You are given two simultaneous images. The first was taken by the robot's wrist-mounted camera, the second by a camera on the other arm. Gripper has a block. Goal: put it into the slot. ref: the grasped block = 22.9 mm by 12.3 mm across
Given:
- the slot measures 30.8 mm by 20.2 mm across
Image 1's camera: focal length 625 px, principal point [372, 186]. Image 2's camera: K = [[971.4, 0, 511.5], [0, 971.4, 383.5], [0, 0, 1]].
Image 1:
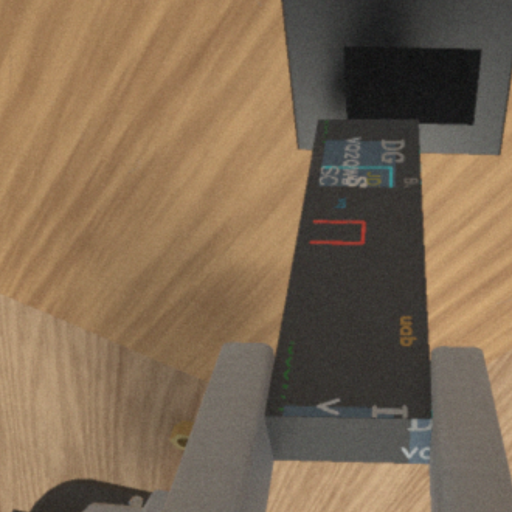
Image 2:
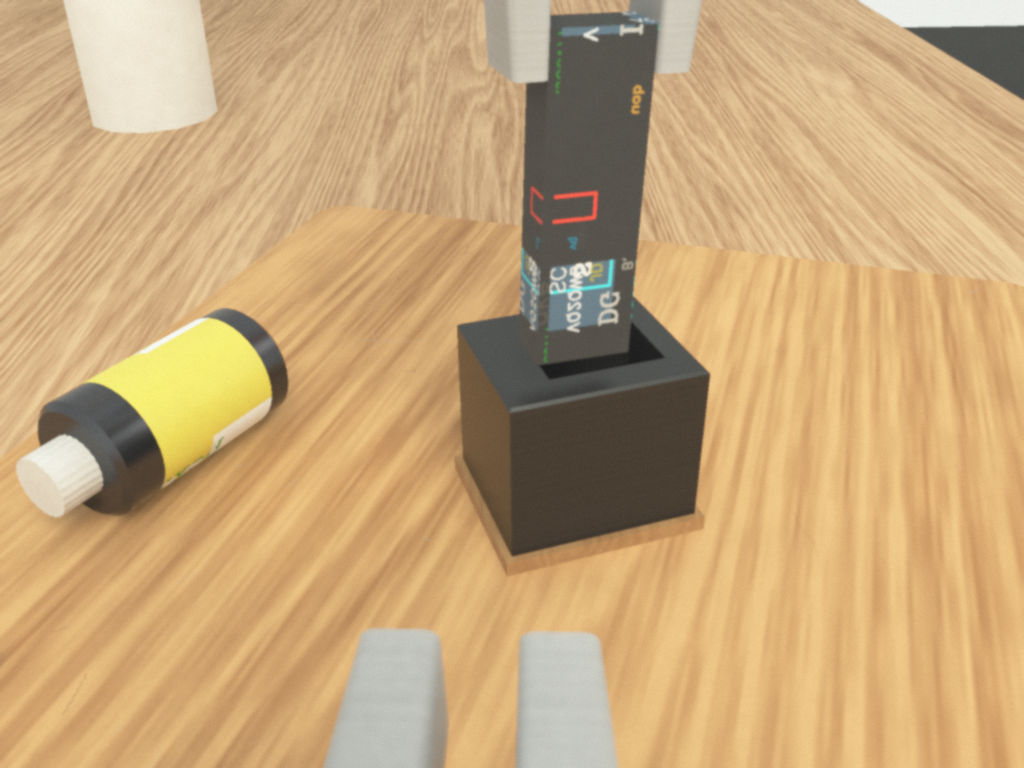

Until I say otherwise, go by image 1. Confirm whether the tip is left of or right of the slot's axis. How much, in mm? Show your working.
Tip at [368, 141], slot at [411, 87]
Gap along the axis ≈ 8.0 mm
Pushed straight in, it lands at [371, 122]
Its miss has a component of 37.0 px left
Scale that way ≈ 4.21 px/mm
Offset = 37.0 / 4.21 = 8.8 mm
Final answer: left, 8.8 mm

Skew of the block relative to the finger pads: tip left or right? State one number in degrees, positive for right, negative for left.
0

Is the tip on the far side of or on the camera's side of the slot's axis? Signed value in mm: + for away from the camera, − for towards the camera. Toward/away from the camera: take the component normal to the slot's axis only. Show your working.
Image 1: tip at [368, 141], slot at [411, 87]
Image 2: tip at [572, 346], slot at [592, 349]
Let g be the gap along the axis, d the offset away from image 1's camera, and s the offset to the right in image 1
s ≈ -8.8 mm
In image 1 it looks 12.7 mm out along the axis: 0.5 g + 0.86 d + 0.05 s = 12.7
In image 2 it looks 0.5 mm out along the axis: 0.87 g - 0.47 d + 0.17 s = 0.5
Solving: g = 8.0 mm, d = 10.6 mm
Final answer: 10.6

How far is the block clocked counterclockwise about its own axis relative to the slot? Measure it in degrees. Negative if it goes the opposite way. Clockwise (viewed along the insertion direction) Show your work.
Across its tip, its midline runs from [319, 141] to [417, 141]
Matched to the slot, that would run from [319, 141] to [417, 141]
So it's rolled about 0°
Final answer: 0
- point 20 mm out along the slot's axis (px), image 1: [409, 136]
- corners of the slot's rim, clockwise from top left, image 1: [343, 46], [482, 48], [474, 125], [346, 122]
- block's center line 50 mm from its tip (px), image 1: [358, 309]
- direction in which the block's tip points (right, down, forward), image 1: [0.03, -0.63, 0.77]
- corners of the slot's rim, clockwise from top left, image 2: [521, 340], [631, 321], [665, 357], [549, 379]
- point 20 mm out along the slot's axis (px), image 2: [595, 277]
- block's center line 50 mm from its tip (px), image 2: [585, 138]
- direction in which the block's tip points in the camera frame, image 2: [-0.02, 0.86, 0.52]
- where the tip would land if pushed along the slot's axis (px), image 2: [572, 375]
